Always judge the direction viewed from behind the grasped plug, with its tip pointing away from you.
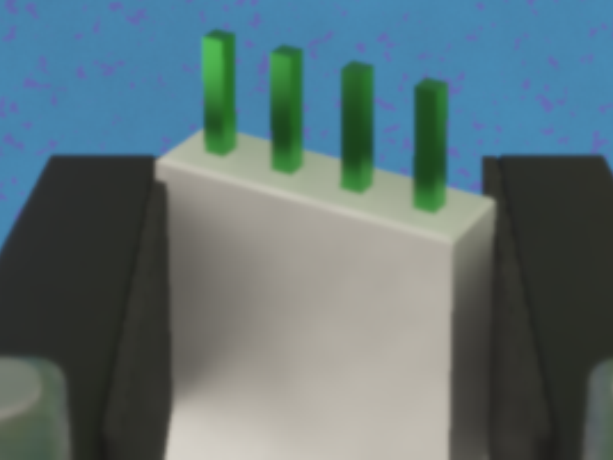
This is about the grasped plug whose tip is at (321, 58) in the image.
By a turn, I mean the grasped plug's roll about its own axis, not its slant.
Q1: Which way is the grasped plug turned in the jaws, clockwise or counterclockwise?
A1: Counterclockwise
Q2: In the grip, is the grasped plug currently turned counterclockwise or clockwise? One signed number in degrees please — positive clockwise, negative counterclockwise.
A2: -30
